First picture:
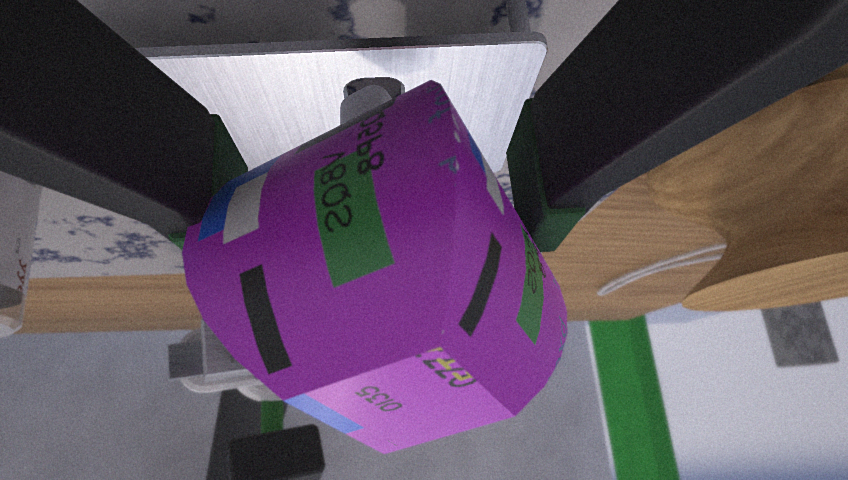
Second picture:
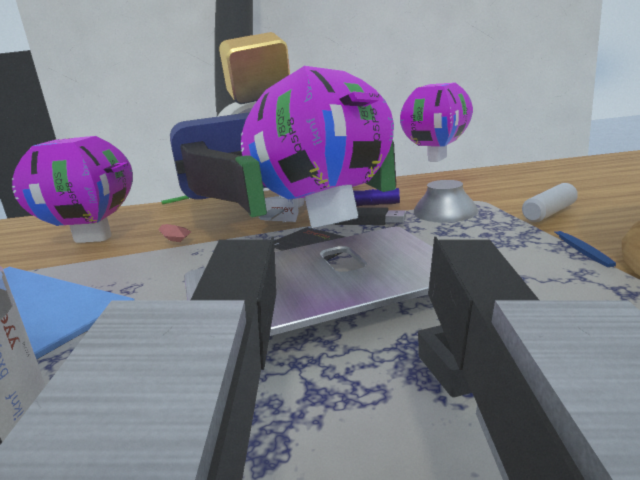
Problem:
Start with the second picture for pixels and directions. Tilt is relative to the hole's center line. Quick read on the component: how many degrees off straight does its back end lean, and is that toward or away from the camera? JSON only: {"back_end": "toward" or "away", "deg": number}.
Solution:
{"back_end": "away", "deg": 20}
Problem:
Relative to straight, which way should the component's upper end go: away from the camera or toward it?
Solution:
Its upper end should go toward the camera.
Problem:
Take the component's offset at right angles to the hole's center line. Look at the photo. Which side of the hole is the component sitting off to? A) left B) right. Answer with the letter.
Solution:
A
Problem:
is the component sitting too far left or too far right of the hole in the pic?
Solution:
too far left
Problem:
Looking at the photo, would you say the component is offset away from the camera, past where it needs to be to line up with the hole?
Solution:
Yes
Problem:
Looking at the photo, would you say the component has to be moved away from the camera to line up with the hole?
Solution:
No
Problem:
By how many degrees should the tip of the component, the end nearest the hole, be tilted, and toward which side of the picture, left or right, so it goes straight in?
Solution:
6° to the left
